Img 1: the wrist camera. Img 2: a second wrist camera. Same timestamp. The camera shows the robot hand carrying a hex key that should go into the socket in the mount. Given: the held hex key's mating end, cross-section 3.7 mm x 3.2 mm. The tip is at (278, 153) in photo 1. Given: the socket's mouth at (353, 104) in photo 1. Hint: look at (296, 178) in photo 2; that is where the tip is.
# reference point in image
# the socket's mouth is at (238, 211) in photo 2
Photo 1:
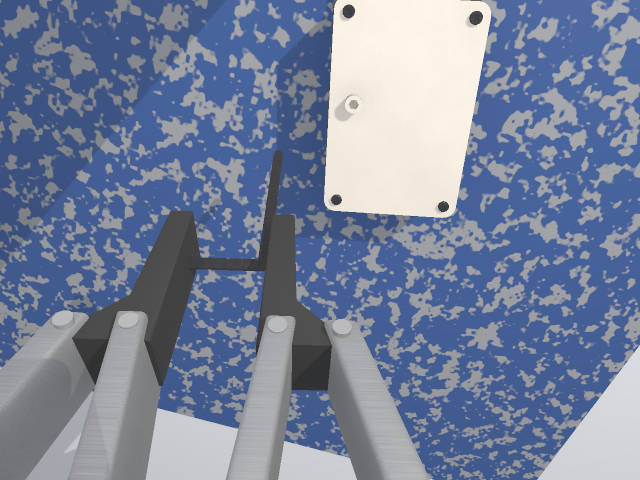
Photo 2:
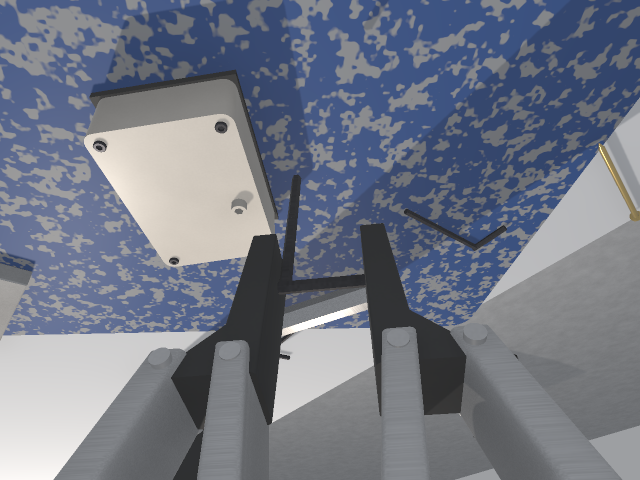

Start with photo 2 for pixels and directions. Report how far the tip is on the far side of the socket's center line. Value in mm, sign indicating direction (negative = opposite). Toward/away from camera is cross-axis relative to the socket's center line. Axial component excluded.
-25.2

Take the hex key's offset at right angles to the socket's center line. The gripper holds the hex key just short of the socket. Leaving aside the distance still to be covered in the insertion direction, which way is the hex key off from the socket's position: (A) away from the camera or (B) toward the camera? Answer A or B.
B

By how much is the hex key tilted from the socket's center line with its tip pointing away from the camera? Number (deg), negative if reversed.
14

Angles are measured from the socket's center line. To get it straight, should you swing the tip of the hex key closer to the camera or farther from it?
closer

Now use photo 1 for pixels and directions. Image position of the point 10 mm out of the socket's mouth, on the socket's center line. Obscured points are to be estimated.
(353, 109)

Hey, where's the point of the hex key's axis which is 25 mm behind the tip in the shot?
(273, 189)

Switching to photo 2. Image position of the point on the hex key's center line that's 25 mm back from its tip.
(293, 212)

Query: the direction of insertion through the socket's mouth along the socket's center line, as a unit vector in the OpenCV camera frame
[-0.09, -0.77, 0.63]

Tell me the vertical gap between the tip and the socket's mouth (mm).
5.8

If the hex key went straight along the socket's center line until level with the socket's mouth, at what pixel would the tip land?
(295, 168)

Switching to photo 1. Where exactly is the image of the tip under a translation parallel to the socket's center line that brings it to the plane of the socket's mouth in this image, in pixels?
(280, 149)
